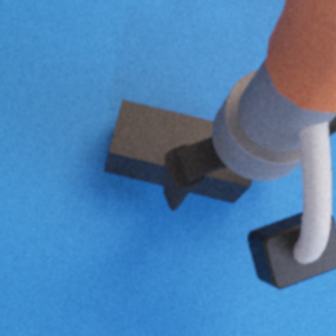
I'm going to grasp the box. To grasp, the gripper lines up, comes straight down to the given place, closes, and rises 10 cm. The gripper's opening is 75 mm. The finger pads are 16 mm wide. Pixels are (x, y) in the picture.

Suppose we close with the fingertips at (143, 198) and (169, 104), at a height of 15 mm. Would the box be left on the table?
No.
